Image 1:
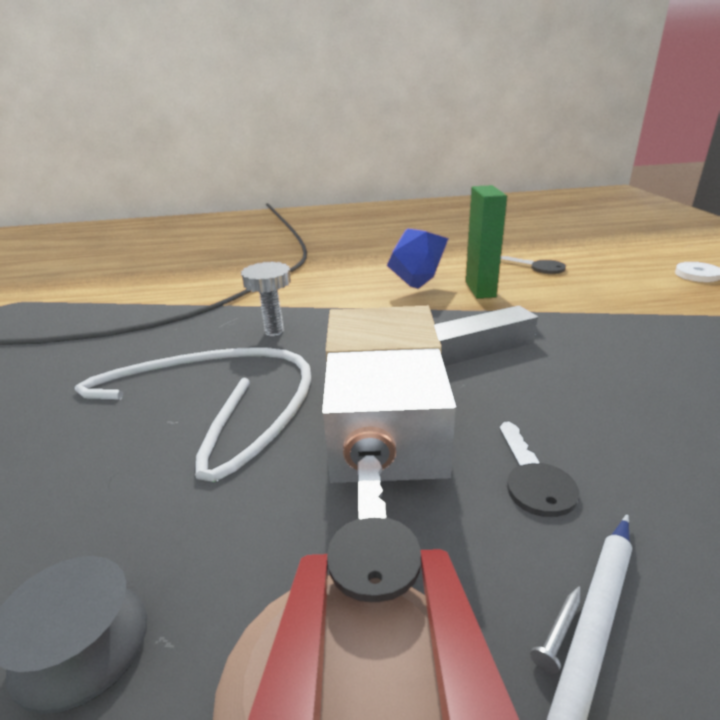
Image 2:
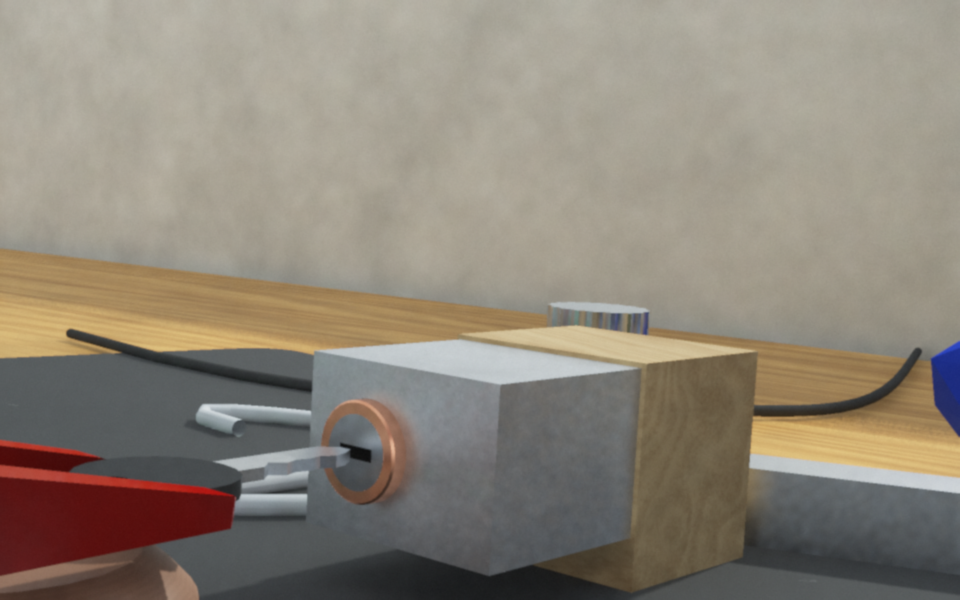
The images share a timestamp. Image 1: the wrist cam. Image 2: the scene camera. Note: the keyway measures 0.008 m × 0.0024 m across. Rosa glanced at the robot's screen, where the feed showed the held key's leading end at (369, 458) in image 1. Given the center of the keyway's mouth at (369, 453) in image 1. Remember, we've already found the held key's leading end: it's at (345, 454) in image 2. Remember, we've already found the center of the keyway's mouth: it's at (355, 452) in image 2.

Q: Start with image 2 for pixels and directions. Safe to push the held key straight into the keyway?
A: Yes. It's lined up and straight, so slide it straight in.
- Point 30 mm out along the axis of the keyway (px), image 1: (372, 519)
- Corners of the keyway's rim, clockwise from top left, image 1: (358, 451), (381, 450), (381, 455), (358, 456)
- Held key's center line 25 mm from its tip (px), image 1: (372, 513)
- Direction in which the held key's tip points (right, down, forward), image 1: [-0.02, -0.51, 0.86]
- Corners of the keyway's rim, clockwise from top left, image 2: (340, 442), (371, 449), (371, 463), (339, 455)
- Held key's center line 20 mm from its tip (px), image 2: (258, 467)
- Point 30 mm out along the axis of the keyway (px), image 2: (222, 472)
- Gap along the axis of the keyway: 2.5 mm
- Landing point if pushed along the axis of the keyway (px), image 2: (355, 452)
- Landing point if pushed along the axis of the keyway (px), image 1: (369, 453)
